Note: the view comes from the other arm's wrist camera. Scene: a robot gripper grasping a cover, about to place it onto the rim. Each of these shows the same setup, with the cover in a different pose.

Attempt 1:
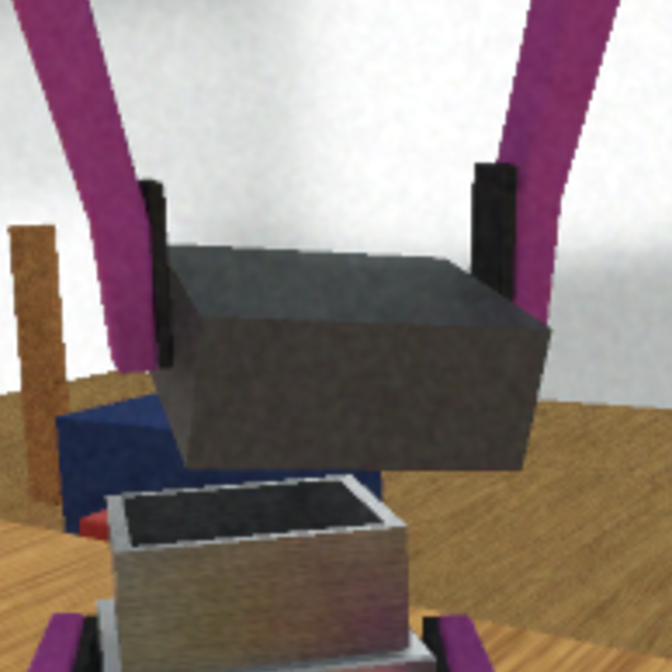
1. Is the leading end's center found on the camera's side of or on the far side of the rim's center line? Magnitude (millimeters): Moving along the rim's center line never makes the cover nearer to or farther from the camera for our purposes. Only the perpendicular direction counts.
Camera's side, 7.3 mm
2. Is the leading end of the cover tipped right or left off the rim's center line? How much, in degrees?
Left, 9°
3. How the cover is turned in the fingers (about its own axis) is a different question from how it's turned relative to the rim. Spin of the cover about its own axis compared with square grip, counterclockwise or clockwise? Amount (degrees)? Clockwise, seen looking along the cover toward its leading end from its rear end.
Clockwise, 1°
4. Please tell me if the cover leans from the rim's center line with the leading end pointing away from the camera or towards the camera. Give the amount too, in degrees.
Away, 11°
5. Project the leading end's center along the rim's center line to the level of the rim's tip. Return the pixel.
[325, 518]
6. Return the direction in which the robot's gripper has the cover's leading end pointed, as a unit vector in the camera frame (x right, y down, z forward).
[-0.10, 0.93, 0.35]
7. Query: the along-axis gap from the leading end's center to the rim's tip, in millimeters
17.0 mm

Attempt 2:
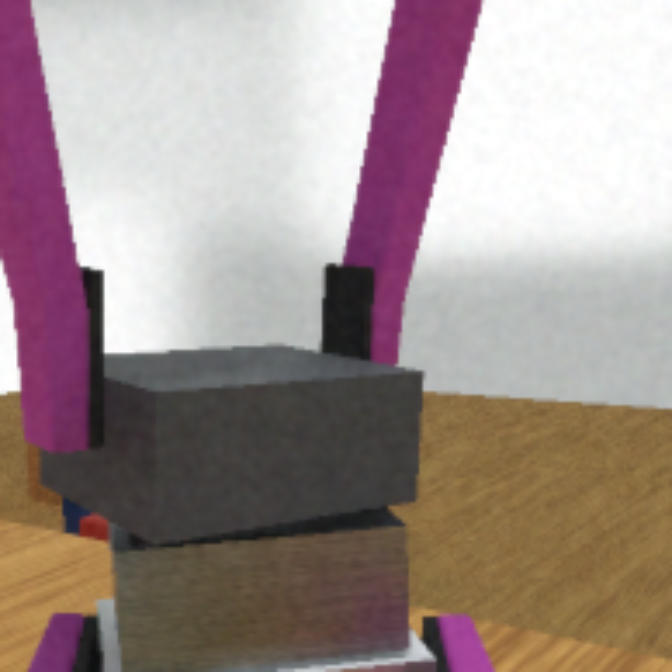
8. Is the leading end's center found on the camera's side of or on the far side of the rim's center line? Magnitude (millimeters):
Far side, 1.4 mm
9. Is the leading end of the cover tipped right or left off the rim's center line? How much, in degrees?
Left, 4°
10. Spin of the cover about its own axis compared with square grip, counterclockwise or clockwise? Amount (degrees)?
0°
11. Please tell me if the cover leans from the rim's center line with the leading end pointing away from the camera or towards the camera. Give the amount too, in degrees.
0°
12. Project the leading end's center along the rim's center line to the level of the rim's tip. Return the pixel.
[226, 508]
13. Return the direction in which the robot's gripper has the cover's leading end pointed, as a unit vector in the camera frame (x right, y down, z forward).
[-0.03, 0.99, 0.16]
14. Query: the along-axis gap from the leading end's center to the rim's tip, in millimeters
2.6 mm

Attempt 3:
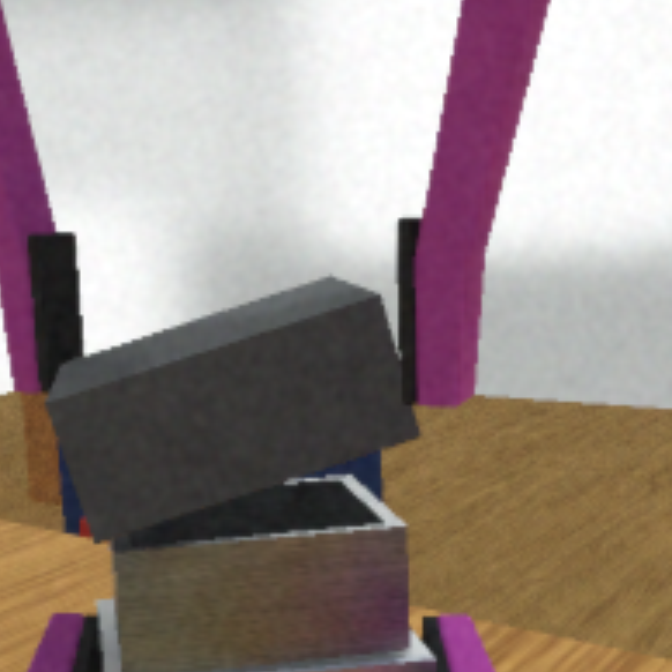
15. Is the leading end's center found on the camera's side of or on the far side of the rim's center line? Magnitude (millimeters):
Camera's side, 3.1 mm
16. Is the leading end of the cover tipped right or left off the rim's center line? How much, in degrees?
Right, 14°
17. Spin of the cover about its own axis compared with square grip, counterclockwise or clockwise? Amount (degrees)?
Counterclockwise, 32°
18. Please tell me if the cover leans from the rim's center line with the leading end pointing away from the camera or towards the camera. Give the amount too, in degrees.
Away, 2°
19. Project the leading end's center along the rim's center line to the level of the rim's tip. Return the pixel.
[247, 514]
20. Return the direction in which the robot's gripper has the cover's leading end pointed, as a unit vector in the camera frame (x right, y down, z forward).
[0.30, 0.93, 0.19]
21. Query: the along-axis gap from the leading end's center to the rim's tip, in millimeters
9.5 mm

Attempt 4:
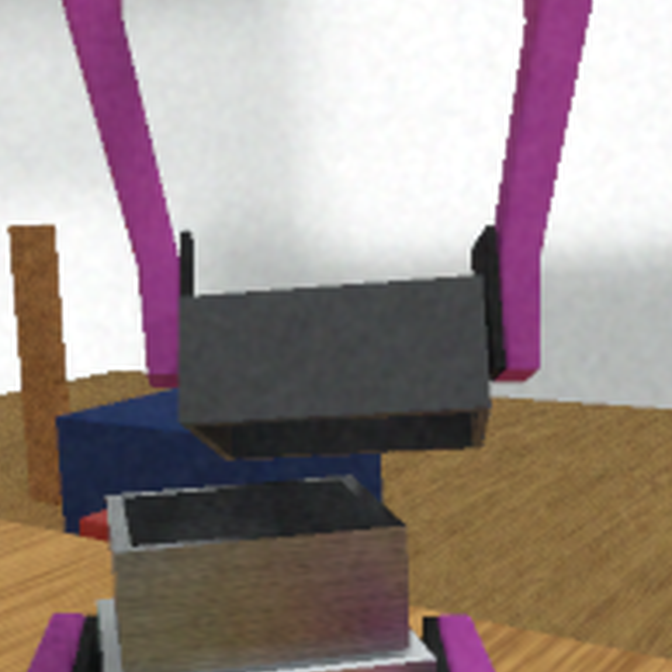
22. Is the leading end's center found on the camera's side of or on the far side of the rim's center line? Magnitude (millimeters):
Far side, 14.0 mm
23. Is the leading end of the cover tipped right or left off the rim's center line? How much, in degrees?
Left, 1°
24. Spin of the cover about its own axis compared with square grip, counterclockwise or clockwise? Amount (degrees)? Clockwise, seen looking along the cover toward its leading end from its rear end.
Clockwise, 11°
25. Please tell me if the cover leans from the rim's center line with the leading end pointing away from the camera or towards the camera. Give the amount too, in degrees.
Towards, 22°
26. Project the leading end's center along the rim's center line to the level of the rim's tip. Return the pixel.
[343, 485]
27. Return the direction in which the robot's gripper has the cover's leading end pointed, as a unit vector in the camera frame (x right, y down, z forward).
[0.02, 0.98, -0.21]
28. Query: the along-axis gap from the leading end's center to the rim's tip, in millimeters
9.0 mm

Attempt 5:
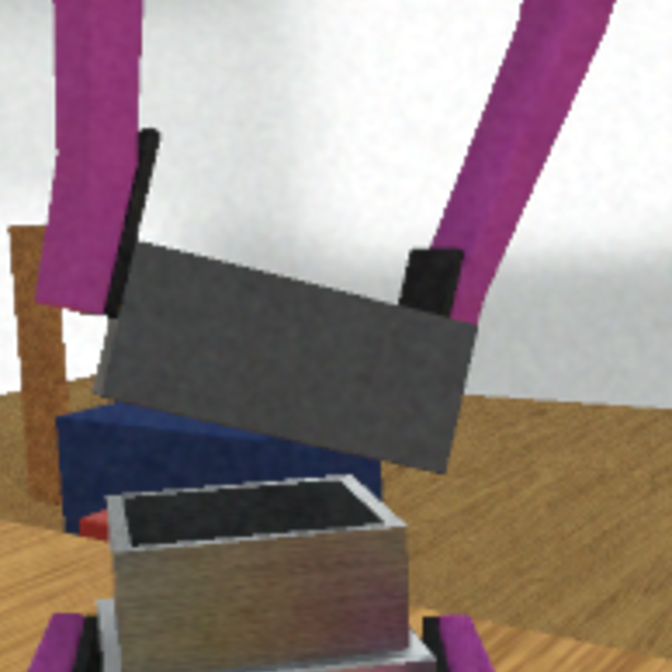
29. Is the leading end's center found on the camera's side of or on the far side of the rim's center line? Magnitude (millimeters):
Camera's side, 9.6 mm
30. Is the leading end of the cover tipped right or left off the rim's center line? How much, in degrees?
Left, 16°
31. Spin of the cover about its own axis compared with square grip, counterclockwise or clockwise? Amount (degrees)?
Clockwise, 25°
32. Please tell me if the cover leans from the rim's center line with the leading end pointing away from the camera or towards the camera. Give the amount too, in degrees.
Towards, 11°
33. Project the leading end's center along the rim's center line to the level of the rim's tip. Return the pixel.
[256, 525]
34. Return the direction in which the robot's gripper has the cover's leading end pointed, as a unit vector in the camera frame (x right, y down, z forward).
[-0.22, 0.97, -0.02]
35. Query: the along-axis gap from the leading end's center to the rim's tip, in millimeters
15.7 mm

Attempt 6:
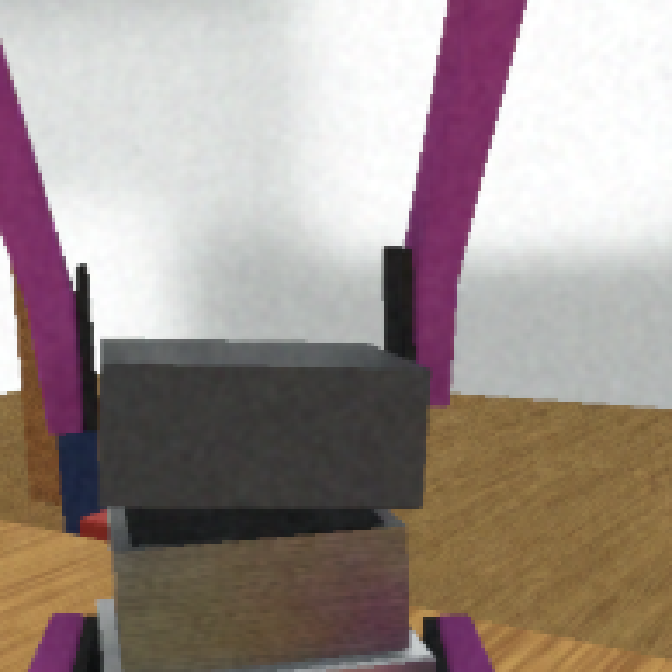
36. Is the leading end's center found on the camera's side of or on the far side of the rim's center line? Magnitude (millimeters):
Far side, 4.4 mm
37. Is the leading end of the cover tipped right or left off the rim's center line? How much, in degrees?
Left, 5°
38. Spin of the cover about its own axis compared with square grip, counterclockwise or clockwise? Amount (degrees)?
0°
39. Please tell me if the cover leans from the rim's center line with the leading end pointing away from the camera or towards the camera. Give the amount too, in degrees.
Towards, 1°
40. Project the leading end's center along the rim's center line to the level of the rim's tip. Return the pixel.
[247, 502]
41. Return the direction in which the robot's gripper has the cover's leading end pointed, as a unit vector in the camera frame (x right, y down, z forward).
[-0.03, 0.99, 0.14]
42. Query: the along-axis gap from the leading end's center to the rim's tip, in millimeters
4.1 mm

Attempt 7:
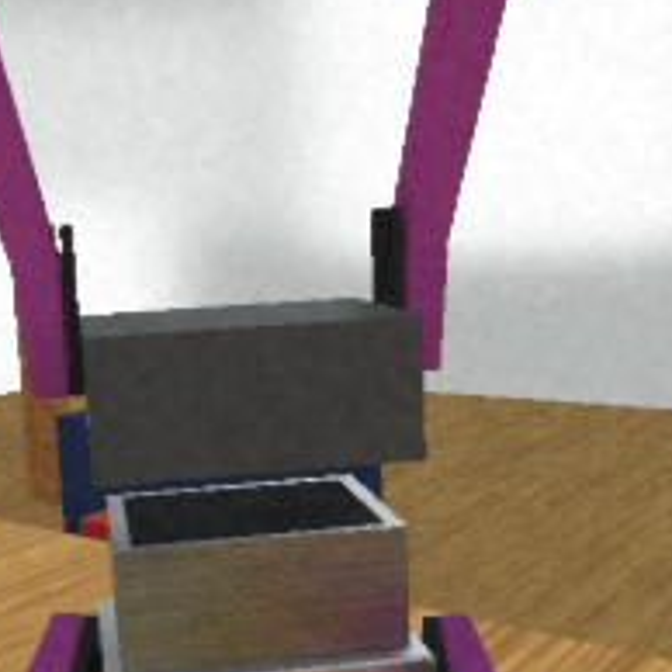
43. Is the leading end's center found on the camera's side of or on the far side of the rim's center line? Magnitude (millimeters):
0.0 mm
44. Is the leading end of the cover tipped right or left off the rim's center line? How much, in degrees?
0°
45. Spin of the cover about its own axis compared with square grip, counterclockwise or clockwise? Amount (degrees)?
0°
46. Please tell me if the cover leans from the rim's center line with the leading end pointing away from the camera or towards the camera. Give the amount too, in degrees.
0°
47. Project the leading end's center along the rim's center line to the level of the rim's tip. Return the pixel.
[245, 509]
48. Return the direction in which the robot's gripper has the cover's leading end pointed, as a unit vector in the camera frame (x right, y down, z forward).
[0.05, 0.99, 0.16]
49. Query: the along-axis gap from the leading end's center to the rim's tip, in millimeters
11.0 mm

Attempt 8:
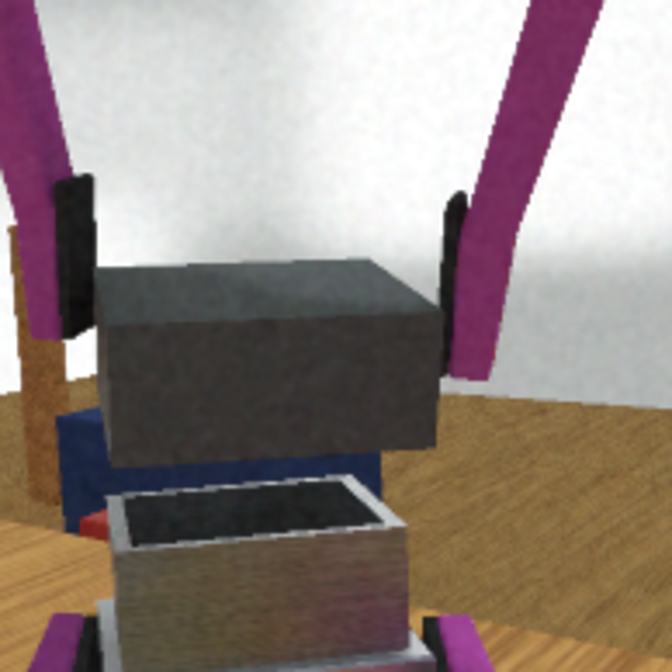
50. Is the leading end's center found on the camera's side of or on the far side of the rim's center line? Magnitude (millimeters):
Far side, 3.3 mm
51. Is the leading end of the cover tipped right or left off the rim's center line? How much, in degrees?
Left, 3°
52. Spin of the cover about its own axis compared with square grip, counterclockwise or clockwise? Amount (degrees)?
Counterclockwise, 27°
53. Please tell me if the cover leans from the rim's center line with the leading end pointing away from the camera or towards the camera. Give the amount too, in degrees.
Away, 9°
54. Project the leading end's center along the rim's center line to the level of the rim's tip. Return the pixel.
[257, 503]
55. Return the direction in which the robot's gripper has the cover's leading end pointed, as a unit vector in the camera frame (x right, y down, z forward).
[0.00, 0.95, 0.32]
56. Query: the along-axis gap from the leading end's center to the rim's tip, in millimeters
15.7 mm
